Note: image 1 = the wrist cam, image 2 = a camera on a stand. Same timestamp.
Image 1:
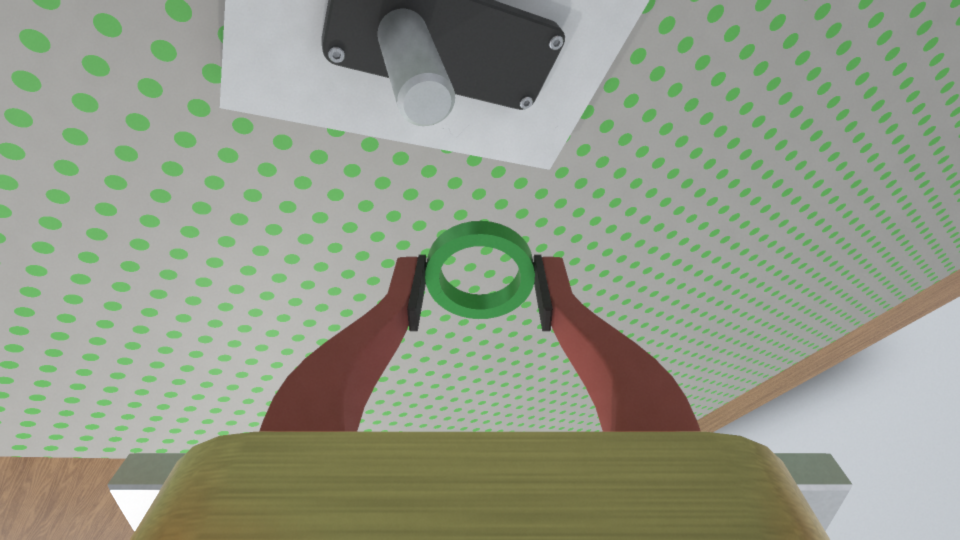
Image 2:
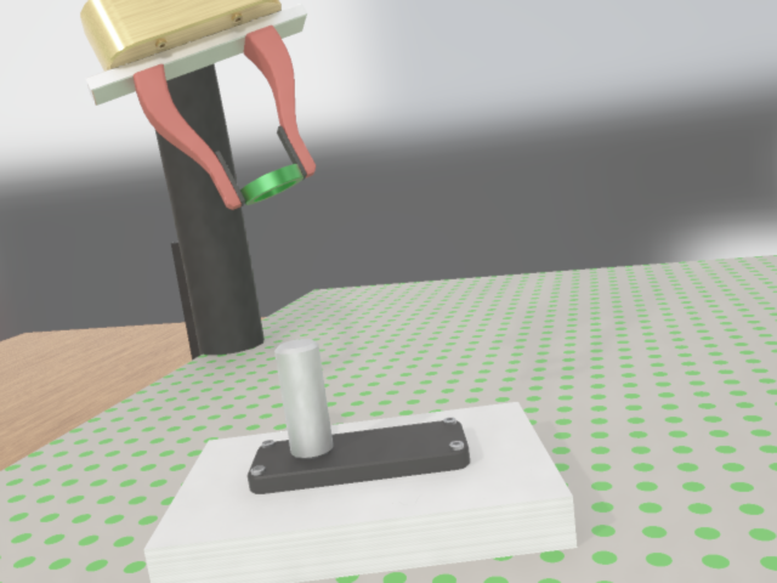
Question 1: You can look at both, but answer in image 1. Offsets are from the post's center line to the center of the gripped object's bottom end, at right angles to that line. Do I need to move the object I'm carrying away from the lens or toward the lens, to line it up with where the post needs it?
I need to move it toward the lens.

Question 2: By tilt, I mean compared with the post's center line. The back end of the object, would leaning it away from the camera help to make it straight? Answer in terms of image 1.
Yes

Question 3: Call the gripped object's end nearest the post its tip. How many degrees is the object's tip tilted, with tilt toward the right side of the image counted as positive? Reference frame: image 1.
12°

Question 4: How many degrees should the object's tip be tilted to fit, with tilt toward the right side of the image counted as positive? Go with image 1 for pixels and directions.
-12°
